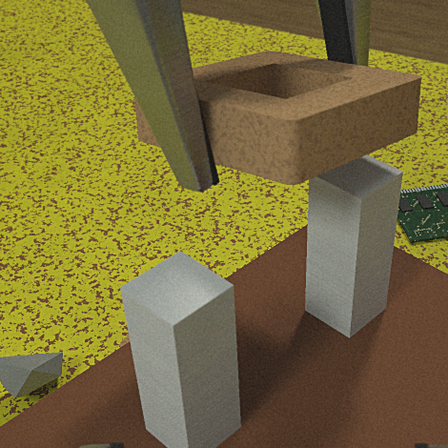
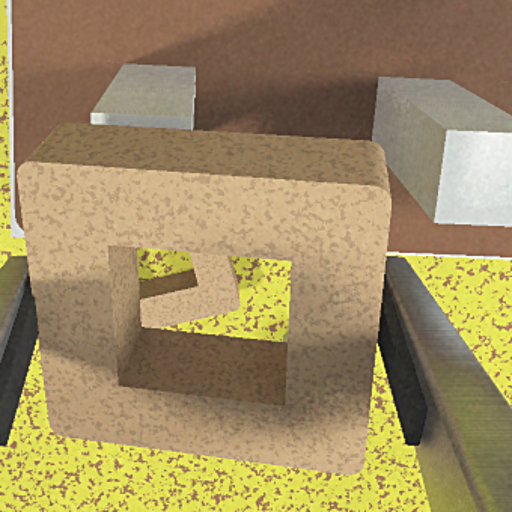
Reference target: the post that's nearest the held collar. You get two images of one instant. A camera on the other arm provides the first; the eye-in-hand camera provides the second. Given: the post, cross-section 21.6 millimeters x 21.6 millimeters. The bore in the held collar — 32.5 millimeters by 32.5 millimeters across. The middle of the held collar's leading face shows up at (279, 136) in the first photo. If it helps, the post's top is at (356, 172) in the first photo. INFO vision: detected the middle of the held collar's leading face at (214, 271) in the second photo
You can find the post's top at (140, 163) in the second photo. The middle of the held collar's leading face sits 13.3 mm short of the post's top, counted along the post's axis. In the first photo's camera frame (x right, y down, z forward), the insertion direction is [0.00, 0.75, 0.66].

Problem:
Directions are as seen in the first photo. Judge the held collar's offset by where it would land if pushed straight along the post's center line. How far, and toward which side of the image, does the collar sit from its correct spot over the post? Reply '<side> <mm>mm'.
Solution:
left 25.0mm

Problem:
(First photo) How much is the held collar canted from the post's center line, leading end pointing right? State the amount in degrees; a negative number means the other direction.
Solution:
1

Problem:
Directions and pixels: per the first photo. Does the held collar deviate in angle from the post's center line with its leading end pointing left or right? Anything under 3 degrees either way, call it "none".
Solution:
none

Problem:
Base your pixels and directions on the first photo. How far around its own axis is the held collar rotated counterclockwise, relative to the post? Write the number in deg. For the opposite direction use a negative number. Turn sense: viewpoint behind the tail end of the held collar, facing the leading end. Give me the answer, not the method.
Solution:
3

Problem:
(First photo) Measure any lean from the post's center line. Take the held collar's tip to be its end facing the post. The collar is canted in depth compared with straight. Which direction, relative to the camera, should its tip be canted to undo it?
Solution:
Away from the camera
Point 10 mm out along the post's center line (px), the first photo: (358, 145)
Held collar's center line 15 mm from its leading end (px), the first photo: (279, 88)
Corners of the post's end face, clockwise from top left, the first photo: (309, 173), (351, 147), (403, 171), (361, 199)
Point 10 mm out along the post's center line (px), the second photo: (135, 178)
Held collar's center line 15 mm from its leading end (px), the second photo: (201, 318)
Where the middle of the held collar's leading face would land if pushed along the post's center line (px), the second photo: (213, 244)
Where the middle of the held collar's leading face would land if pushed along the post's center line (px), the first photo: (279, 172)

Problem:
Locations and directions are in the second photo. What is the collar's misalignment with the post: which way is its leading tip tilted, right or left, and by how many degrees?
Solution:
Right, 9 degrees

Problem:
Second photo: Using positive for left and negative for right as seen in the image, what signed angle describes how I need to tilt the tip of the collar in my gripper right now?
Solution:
9°

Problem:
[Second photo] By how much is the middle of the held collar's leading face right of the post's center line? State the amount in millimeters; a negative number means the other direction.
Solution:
18.1

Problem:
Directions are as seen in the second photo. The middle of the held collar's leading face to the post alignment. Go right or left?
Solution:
Left
